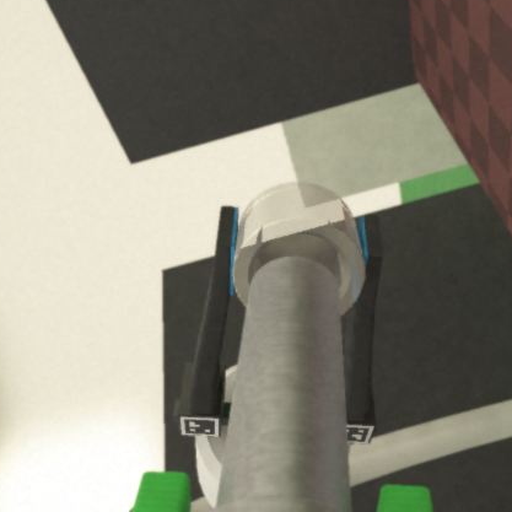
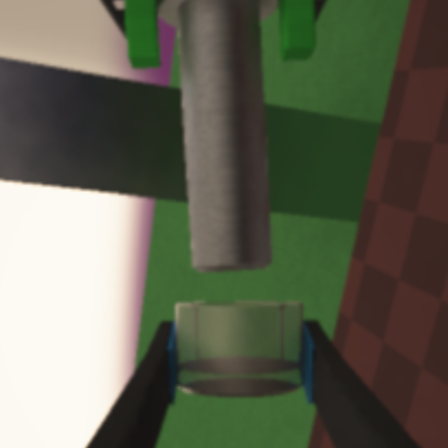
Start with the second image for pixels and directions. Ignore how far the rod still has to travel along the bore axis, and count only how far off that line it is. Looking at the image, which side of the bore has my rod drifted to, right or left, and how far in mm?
Left, 2 mm
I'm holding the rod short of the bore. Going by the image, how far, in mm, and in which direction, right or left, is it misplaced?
2 mm, left
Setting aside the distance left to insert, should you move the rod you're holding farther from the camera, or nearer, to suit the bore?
Nearer
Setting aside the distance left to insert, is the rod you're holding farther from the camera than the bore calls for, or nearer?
Farther
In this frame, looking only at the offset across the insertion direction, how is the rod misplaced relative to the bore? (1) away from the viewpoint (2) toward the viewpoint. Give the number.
1
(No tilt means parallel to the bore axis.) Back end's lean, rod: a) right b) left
b
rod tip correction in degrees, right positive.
-3
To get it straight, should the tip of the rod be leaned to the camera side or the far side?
Lean it 2° to the camera side.
